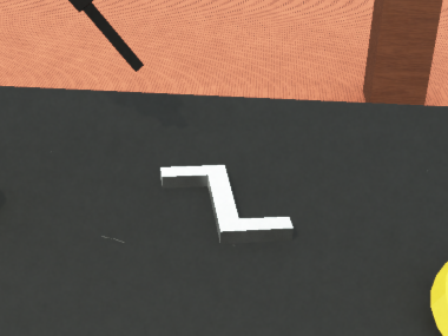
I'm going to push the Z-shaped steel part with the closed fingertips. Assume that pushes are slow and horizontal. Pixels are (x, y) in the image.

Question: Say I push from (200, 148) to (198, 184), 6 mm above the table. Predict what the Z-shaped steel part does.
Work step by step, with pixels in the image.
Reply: In the image, it goes mostly down.
The center of mass is at (222, 201).
The push's line passes left of the center of mass.
Pushing down, left of the center of mass, turns it counterclockwise.
Answer: It slides, and turns counterclockwise by about 15° (seen from above).
